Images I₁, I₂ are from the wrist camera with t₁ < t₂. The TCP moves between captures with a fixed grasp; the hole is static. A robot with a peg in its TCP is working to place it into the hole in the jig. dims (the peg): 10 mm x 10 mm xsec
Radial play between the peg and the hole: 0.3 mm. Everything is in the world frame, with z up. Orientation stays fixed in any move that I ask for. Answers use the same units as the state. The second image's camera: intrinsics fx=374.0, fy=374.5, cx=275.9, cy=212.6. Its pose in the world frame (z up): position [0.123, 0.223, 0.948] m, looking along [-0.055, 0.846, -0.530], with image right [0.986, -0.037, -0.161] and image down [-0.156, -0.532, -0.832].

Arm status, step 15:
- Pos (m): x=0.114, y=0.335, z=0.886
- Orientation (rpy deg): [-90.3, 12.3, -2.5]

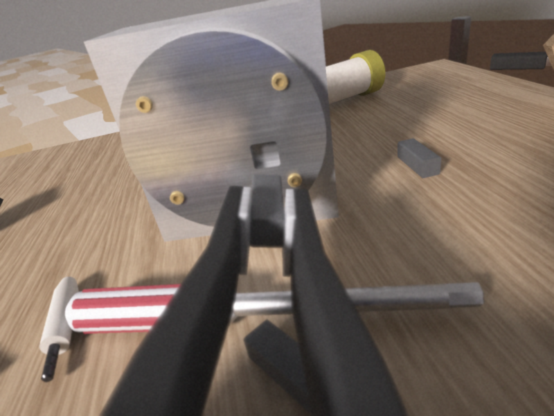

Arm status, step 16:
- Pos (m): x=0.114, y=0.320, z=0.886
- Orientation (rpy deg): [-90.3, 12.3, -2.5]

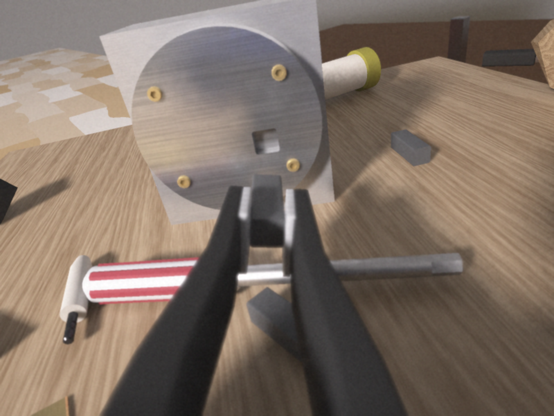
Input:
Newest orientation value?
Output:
[-90.3, 12.3, -2.5]

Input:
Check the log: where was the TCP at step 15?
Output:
x=0.114, y=0.335, z=0.886

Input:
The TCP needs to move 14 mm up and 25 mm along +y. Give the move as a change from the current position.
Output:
x=0.000, y=0.025, z=0.014
